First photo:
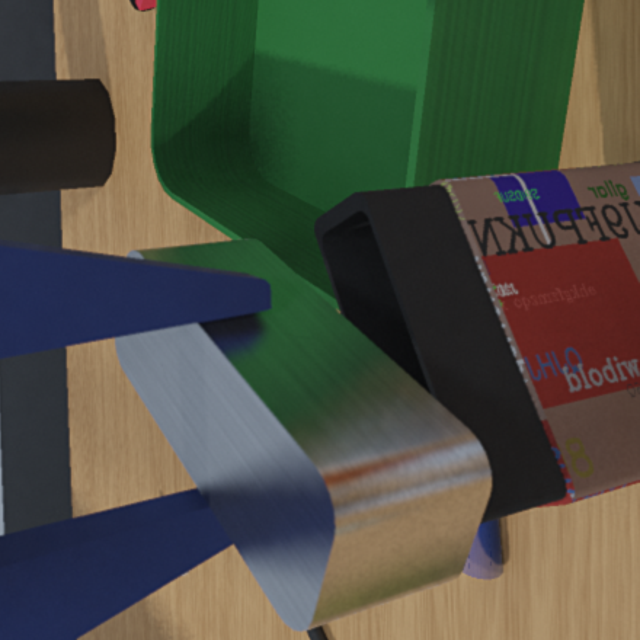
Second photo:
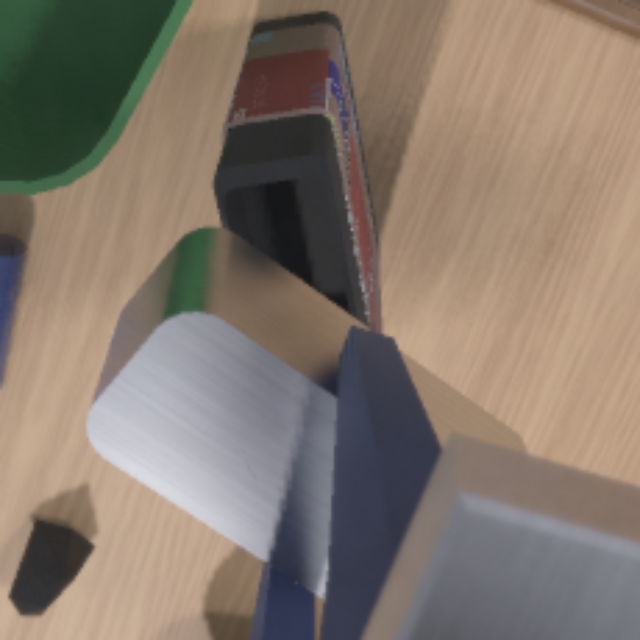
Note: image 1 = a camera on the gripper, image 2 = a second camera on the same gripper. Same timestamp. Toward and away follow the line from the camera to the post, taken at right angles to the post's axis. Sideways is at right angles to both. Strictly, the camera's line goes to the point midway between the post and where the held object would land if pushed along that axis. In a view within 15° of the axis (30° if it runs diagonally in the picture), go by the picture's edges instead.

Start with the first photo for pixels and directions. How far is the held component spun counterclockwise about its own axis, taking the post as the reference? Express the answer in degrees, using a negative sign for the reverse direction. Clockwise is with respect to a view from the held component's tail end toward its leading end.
42
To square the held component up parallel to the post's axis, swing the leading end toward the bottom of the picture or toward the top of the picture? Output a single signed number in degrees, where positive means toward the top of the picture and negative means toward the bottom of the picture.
0
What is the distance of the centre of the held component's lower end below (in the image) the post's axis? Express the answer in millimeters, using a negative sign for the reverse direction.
2.8
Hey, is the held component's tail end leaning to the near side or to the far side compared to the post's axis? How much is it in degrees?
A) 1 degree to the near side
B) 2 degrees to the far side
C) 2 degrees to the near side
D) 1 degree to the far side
C
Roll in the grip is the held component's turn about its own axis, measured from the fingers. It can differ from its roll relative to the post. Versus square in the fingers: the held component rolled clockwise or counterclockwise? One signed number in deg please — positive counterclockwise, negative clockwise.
-20
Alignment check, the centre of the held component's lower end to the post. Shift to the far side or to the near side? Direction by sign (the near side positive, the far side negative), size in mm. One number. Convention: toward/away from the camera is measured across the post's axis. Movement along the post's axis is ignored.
-4.0
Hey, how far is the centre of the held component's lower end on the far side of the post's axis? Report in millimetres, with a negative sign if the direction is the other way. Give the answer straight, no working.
-4.0
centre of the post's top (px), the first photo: (385, 354)
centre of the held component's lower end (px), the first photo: (332, 382)
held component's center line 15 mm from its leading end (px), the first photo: (253, 397)
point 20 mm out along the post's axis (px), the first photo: (287, 372)
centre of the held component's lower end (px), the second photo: (326, 393)
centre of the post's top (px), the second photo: (301, 327)
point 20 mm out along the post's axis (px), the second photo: (295, 398)
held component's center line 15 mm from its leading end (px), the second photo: (328, 455)
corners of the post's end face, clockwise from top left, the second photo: (209, 170), (326, 152), (386, 470), (278, 485)
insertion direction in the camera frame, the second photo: [0.02, -0.31, 0.95]
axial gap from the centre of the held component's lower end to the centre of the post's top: 14.7 mm
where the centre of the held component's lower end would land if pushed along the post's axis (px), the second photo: (328, 341)
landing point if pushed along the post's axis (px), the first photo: (404, 368)
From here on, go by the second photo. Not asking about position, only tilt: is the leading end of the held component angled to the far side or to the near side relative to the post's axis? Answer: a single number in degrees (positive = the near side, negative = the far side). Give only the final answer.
0
